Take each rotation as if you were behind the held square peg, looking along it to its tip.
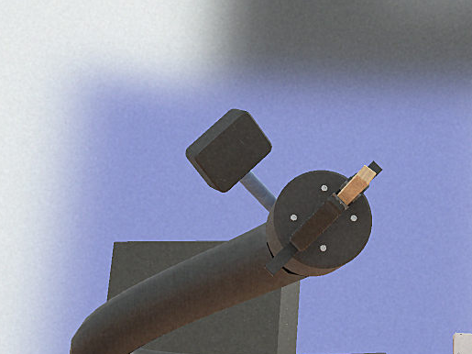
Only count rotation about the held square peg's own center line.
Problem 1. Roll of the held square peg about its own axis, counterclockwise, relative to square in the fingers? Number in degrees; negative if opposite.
-9
